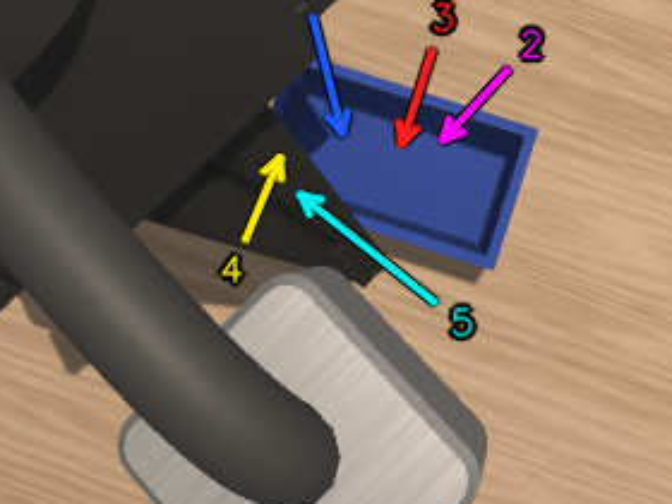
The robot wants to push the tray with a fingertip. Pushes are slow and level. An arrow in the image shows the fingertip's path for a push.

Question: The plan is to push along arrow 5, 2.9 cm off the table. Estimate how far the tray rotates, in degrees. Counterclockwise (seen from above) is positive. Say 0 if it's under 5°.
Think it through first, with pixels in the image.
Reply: The push goes from (434, 302) to (300, 195).
In the image, it goes mostly left.
The center of mass is at (397, 159).
The push's line passes below the center of mass.
Pushing left, below the center of mass, turns it clockwise.
Answer: -14
